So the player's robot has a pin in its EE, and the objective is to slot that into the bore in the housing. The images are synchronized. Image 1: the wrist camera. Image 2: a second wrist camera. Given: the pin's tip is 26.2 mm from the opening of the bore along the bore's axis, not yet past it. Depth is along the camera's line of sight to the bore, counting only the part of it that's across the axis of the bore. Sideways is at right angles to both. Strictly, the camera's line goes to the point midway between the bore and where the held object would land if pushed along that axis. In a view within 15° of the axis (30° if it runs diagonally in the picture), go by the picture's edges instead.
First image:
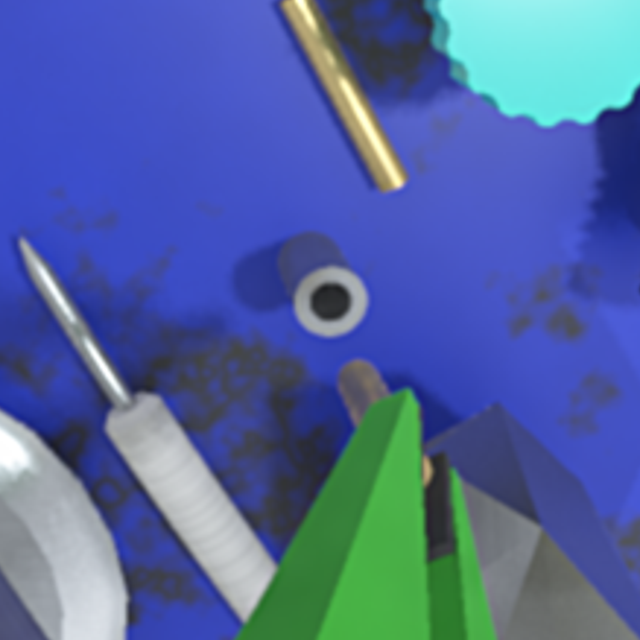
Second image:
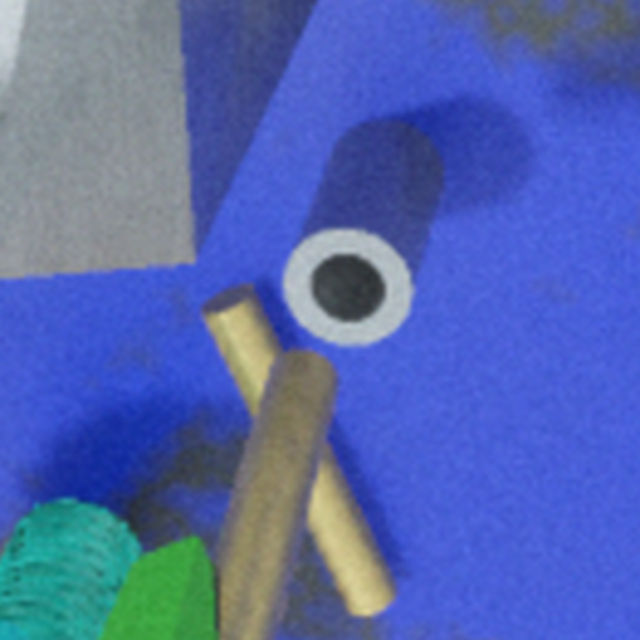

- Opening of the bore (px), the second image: (347, 288)
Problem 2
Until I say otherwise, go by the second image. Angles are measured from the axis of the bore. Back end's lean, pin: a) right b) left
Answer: a
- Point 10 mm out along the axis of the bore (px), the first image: (340, 319)
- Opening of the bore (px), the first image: (330, 301)
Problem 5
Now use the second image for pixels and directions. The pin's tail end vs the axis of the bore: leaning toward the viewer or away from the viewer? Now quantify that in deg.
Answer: Away, 3°
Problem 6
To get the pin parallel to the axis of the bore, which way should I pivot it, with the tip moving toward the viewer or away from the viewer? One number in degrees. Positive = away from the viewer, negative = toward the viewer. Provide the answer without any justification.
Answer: +3
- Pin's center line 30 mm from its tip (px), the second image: (245, 592)
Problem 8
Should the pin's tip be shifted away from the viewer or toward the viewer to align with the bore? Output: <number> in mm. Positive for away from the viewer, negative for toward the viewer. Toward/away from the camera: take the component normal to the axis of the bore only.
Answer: +4
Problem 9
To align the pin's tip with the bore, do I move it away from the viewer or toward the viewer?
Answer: Away
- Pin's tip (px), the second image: (303, 380)
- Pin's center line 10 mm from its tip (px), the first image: (367, 399)
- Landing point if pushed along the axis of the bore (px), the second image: (350, 245)
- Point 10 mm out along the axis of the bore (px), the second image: (331, 337)
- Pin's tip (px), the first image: (357, 379)
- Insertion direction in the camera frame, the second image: [0.19, -0.53, 0.82]
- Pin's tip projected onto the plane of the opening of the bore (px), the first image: (331, 326)
